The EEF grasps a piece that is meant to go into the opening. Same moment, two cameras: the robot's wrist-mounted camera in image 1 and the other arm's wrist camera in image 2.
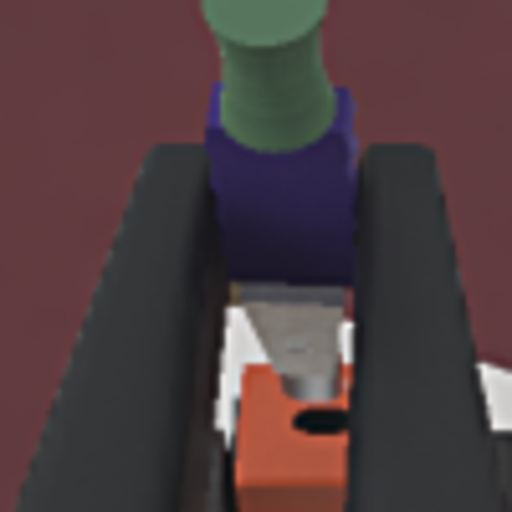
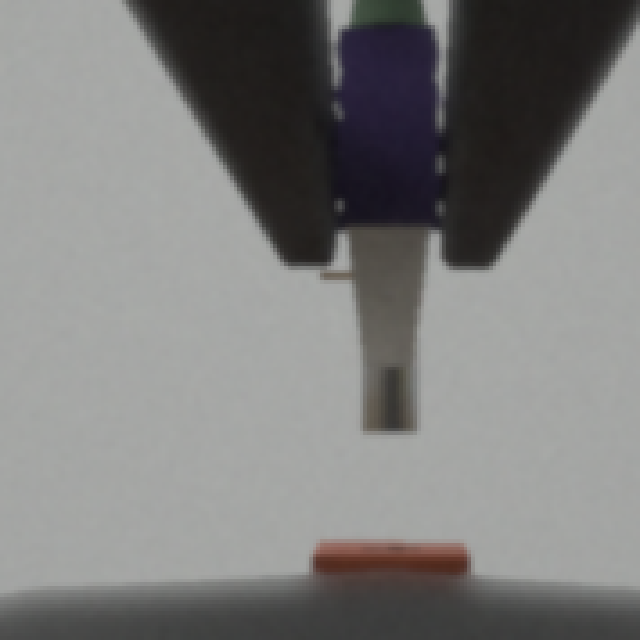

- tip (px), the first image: (312, 390)
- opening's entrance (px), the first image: (324, 421)
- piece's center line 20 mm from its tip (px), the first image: (295, 248)
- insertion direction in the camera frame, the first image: [0.01, 0.58, 0.81]
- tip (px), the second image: (389, 433)
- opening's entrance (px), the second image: (391, 547)
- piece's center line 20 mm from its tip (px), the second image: (389, 210)
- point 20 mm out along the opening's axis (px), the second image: (393, 328)
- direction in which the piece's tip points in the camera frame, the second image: [-0.01, 0.99, -0.15]
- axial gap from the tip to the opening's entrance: 10.5 mm
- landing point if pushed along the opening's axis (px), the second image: (388, 551)
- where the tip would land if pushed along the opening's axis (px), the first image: (319, 453)

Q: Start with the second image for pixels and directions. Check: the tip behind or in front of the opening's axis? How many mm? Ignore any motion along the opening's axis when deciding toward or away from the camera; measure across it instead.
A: 2.9 mm in front

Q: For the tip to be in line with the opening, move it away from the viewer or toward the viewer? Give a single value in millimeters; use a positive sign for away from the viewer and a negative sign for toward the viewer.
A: 2.9

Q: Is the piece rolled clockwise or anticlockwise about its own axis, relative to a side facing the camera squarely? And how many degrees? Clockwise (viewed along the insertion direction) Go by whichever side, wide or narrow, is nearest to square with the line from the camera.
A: Can't tell exactly from this view: somewhere between 8° clockwise and 22° anticlockwise. A closer look or another angle would help.

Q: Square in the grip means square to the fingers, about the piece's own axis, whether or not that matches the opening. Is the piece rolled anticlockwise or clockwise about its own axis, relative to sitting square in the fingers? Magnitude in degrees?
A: 4° clockwise

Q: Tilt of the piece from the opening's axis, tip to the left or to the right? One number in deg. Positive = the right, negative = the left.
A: 0
